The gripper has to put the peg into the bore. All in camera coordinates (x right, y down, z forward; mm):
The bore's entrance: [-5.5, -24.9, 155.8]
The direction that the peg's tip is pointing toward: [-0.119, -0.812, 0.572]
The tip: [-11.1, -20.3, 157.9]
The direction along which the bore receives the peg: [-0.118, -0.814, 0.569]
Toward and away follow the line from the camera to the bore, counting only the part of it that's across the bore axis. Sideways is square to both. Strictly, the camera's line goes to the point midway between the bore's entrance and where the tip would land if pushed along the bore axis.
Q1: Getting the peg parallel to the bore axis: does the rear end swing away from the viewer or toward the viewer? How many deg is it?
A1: 0°
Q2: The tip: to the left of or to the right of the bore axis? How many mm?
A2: Left, 6 mm
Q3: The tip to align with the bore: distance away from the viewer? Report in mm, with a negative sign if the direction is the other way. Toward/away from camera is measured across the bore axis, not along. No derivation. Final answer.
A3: -4
